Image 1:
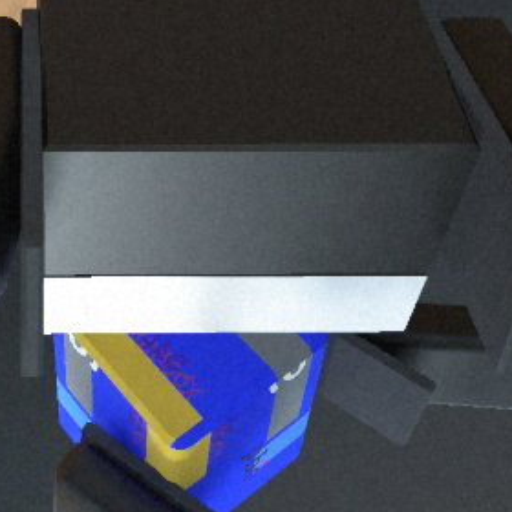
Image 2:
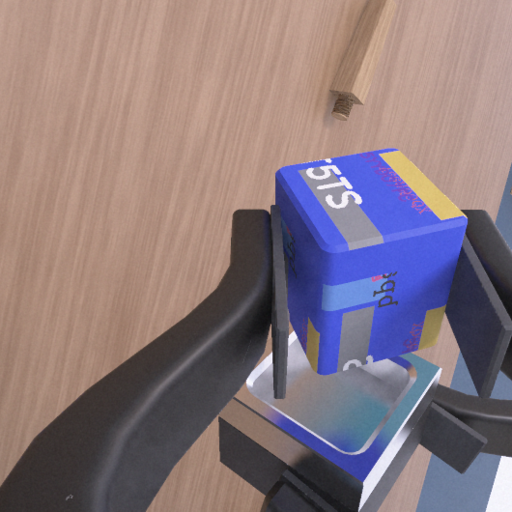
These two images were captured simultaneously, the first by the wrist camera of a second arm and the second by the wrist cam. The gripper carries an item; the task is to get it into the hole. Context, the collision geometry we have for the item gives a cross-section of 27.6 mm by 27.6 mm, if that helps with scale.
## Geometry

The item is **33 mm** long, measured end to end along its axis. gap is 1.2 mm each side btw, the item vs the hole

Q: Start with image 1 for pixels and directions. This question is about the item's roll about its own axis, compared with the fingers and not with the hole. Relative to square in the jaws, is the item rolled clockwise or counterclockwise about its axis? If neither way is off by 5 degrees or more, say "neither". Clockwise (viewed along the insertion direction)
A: Counterclockwise
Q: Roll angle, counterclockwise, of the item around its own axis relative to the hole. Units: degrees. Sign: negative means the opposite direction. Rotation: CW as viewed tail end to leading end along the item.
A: -35
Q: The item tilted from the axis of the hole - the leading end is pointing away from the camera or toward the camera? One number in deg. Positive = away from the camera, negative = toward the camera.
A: -1
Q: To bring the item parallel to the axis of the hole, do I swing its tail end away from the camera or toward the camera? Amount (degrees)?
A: Toward, 1 degree
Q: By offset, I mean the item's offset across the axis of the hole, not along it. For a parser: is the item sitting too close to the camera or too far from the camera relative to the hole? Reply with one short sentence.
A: It is too close to the camera.
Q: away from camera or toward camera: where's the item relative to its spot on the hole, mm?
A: toward camera, 2.6 mm
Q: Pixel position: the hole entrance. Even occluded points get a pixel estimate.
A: [199, 191]
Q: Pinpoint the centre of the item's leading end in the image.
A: [187, 315]
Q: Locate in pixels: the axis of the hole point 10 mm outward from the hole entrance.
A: [191, 241]
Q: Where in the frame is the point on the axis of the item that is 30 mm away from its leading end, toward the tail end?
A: [178, 425]
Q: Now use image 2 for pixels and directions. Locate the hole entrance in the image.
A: [332, 377]
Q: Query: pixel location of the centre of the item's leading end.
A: [351, 315]
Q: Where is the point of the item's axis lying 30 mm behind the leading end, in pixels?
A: [364, 202]
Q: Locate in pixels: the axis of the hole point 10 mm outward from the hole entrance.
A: [336, 348]
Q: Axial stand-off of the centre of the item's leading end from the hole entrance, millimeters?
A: 22.6 mm
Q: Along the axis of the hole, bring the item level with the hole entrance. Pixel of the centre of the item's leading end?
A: [341, 384]
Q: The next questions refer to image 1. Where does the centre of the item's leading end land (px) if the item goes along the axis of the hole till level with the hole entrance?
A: [207, 209]
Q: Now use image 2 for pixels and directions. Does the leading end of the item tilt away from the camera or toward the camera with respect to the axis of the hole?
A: Away
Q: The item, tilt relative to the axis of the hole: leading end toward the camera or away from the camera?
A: Away
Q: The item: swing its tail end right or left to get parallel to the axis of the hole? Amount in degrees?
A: Right, 1 degree
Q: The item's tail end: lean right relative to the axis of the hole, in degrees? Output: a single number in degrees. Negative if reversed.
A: -1
